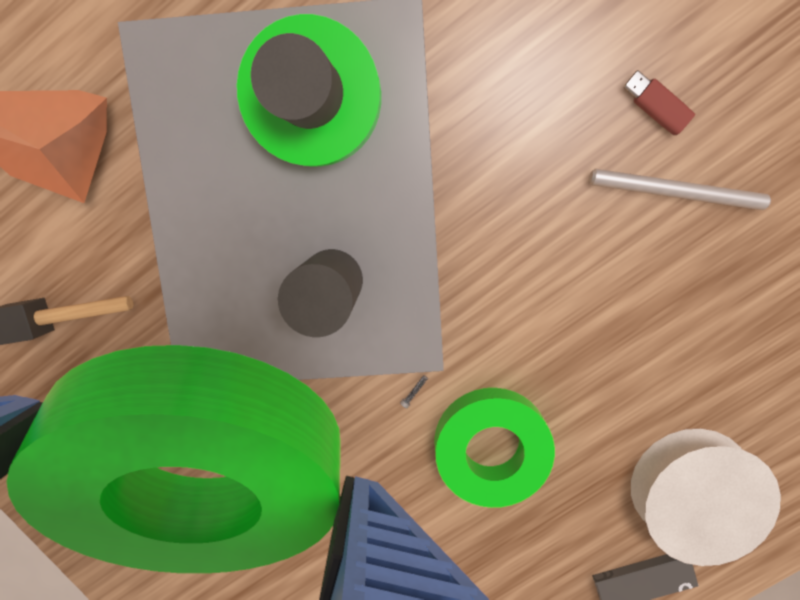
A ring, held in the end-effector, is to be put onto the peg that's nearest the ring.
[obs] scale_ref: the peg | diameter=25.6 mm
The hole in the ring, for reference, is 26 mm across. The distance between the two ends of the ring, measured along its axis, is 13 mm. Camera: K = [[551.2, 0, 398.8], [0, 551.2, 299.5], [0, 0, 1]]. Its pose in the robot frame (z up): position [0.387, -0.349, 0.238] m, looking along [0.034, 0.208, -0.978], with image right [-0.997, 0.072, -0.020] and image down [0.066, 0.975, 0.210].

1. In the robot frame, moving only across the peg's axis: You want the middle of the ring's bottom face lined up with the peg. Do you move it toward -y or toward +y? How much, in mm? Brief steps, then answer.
Move to the right ≈ 6.8 mm, along [-1.00, 0.07, 0.00]
Move toward the bottom of the picture ≈ -7.4 mm, along [0.07, 1.00, 0.00]
y: 6.8 × 0.07 + -7.4 × 1.0 = -6.9 mm
So: -y, 6.9 mm

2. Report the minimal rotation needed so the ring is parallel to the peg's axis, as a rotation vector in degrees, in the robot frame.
[30, 3, 0]

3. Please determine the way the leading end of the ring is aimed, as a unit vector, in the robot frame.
[0.05, -0.50, -0.86]

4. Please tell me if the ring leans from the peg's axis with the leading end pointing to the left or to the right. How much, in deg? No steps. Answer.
left, 5°

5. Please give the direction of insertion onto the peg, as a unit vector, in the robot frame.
[0.00, 0.00, -1.00]

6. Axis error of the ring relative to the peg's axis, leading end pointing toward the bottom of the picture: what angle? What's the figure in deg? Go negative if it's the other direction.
-30

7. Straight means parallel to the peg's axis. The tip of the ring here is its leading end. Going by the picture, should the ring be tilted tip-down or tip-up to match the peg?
tip-down

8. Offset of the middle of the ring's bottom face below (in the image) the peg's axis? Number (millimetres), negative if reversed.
7.4

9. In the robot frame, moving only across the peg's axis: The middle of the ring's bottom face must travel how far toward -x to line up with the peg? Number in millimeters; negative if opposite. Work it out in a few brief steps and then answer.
Move to the right ≈ 6.8 mm, along [-1.00, 0.07, 0.00]
Move toward the bottom of the picture ≈ -7.4 mm, along [0.07, 1.00, 0.00]
x: 6.8 × -1.0 + -7.4 × 0.07 = -7.3 mm
So: 7.3

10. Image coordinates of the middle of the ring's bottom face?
[199, 440]

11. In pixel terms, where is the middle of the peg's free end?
[315, 301]

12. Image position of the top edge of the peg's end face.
[313, 264]

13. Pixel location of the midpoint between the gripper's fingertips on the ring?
[195, 461]

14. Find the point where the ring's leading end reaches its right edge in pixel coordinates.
[339, 432]

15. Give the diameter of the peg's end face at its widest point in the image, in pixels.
75 px

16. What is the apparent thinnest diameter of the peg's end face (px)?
72 px

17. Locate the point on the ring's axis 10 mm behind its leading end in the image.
[187, 490]

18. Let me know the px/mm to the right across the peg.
2.9

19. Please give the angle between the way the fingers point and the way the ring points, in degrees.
30°

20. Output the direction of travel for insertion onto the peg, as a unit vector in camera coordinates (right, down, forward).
[0.02, -0.21, 0.98]

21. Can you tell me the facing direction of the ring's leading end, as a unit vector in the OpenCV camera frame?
[-0.07, -0.67, 0.74]

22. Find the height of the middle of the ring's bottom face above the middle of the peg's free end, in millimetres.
88.6 mm

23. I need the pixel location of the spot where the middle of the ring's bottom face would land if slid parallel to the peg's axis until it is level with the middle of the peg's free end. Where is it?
[295, 322]

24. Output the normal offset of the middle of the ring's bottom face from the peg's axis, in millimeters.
10.1 mm
